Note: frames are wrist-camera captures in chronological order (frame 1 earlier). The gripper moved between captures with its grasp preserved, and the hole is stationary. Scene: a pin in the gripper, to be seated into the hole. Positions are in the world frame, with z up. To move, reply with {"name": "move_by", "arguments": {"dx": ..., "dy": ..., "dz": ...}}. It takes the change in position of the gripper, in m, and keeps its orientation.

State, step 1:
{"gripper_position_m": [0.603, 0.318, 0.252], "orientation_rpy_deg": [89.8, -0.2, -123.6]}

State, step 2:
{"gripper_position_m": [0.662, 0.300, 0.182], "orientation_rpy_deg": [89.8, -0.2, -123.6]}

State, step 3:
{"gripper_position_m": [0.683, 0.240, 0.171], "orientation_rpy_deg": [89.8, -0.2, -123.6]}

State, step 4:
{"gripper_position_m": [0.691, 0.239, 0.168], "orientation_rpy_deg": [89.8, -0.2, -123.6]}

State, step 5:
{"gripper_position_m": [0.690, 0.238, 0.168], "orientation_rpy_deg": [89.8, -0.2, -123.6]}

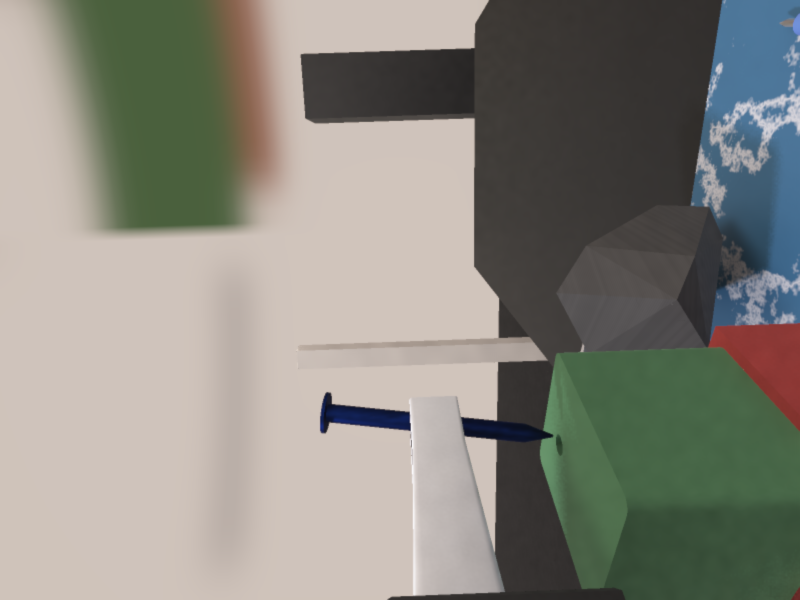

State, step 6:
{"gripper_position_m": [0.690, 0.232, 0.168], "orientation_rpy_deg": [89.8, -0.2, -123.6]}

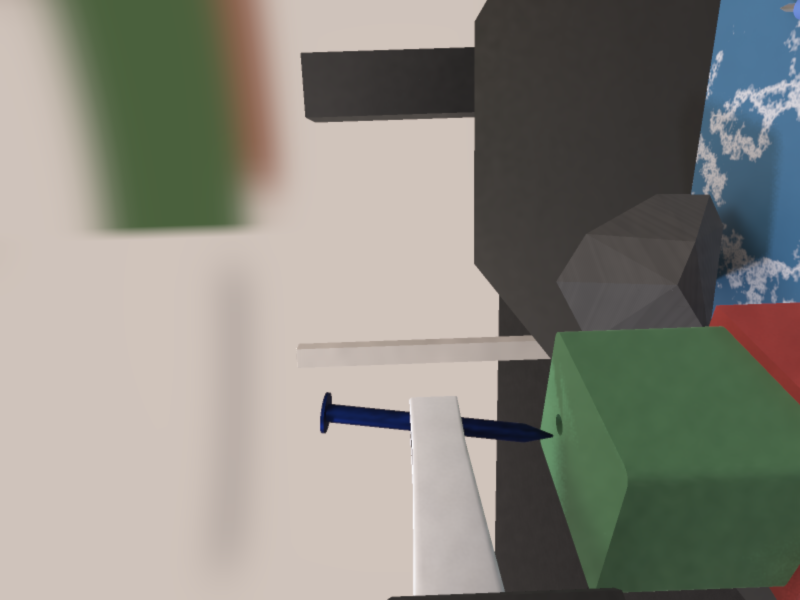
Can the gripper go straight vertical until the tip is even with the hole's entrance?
{"name": "move_by", "arguments": {"dx": 0.000, "dy": 0.000, "dz": -0.003}}
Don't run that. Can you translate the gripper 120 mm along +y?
{"name": "move_by", "arguments": {"dx": 0.000, "dy": 0.120, "dz": 0.000}}
